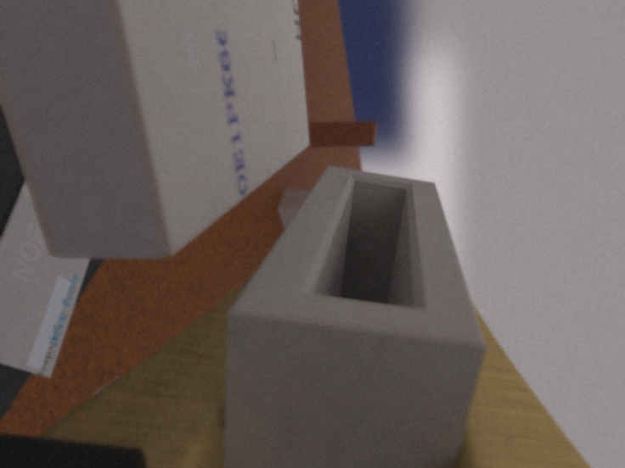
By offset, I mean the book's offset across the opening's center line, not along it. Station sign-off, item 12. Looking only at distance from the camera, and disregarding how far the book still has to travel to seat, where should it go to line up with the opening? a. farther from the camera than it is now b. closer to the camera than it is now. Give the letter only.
a
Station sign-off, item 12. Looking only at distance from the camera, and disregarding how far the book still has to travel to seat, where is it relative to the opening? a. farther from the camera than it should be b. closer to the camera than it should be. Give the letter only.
b
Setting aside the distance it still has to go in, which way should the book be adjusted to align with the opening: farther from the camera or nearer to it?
Farther
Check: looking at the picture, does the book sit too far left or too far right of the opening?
Too far left
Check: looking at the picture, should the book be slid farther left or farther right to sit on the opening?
Farther right
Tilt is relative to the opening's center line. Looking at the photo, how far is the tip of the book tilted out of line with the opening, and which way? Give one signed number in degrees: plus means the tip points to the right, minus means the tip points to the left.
9.6°
